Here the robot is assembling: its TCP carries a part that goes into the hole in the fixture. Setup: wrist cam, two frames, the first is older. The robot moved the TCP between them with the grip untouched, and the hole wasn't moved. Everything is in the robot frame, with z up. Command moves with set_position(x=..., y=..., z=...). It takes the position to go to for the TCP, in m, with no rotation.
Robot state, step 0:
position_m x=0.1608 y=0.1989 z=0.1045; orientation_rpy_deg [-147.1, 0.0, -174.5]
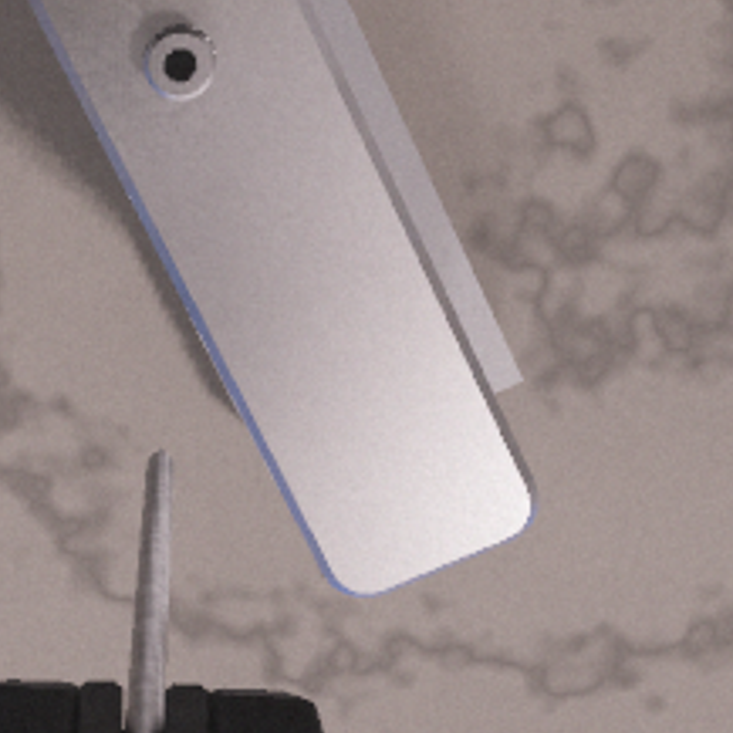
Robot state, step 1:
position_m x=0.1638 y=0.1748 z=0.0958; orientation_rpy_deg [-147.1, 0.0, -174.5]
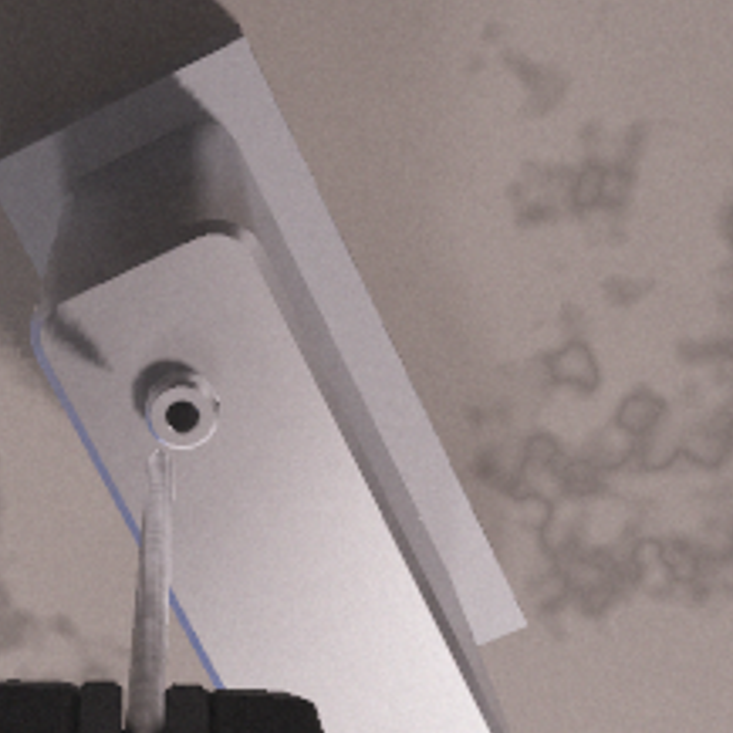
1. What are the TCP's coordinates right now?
x=0.1638 y=0.1748 z=0.0958

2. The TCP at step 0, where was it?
x=0.1608 y=0.1989 z=0.1045
